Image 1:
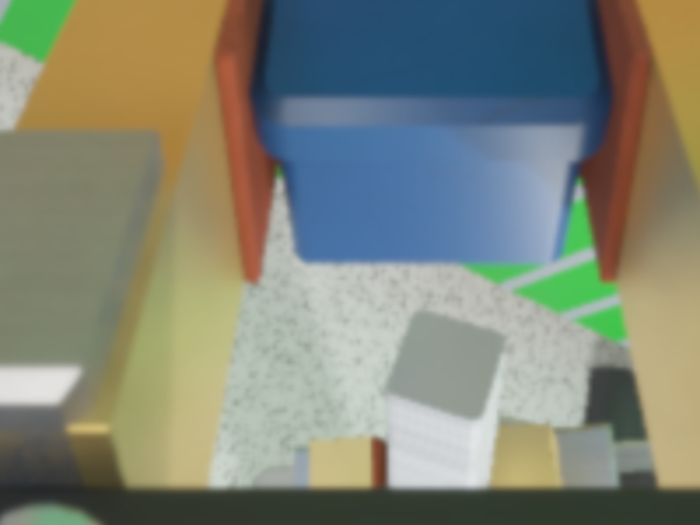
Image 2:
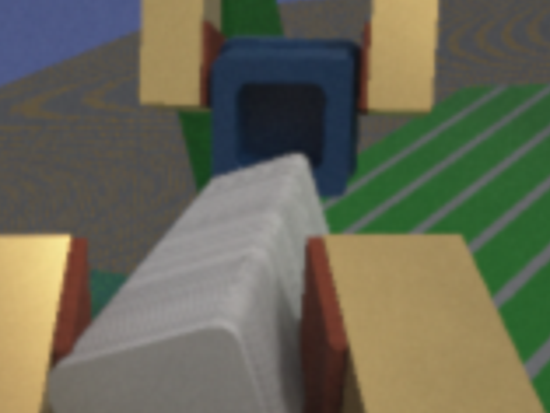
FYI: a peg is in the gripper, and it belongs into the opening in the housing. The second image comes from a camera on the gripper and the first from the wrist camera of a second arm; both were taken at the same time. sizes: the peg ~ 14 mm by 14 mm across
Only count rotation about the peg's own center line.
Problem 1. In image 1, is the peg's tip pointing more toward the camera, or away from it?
toward

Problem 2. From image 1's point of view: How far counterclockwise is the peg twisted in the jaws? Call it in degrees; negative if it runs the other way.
-18

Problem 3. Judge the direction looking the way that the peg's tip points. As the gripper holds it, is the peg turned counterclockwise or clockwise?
counterclockwise

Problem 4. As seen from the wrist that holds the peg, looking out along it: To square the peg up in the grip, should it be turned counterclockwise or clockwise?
clockwise
